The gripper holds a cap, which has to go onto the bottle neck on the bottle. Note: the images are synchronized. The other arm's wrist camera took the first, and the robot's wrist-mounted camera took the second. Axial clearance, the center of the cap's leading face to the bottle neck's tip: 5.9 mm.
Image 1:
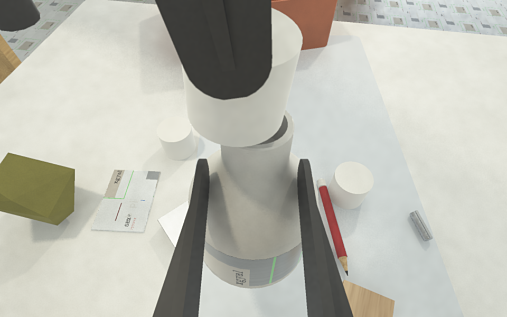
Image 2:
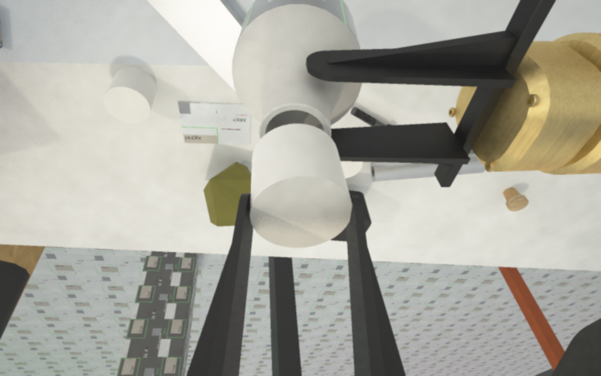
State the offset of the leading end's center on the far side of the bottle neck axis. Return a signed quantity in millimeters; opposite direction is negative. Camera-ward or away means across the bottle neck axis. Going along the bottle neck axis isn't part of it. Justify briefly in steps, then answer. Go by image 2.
Image 2: leading end at (295, 160), bottle neck at (295, 135)
Image 1: leading end at (235, 110), bottle neck at (256, 122)
Let g be the gap along the axis, d the offset away from image 2's camera, and s the offset to the right in image 2
s ≈ 0.5 mm
In image 2 it looks 9.5 mm out along the axis: 0.6 g + 0.8 d = 9.5
In image 1 it looks 3.8 mm out along the axis: 0.75 g - 0.04 d - 0.66 s = 3.8
Solving: g = 5.9 mm, d = 7.4 mm
Answer: 7.4
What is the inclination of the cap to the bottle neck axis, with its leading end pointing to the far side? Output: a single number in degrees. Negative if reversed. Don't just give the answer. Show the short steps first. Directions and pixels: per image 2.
If it were straight, the cap would be seen about 41° from end-on
It's seen about 38° from end-on
Its rear end leans 41 - 38 = 3° to the near side, so its leading end points to the far side
Answer: 3
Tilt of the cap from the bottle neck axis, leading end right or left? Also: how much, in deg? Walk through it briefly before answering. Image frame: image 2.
Leading end at (295, 160)
20 mm back along its center line: (299, 196)
If it were straight, that would be at (293, 199)
The difference has a component of 5.4 px right
At about 2.93 px/mm, that's 5.4 / 2.93 = 1.8 mm
Its rear end leans asin(1.8 / 20) = 5° that way, so its leading end points left
Answer: 5° left
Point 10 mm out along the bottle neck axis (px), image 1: (257, 99)
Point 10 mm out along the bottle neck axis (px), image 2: (294, 152)
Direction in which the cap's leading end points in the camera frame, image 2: [-0.08, -0.67, 0.74]
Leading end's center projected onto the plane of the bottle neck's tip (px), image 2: (295, 150)
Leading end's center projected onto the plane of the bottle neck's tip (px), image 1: (236, 123)
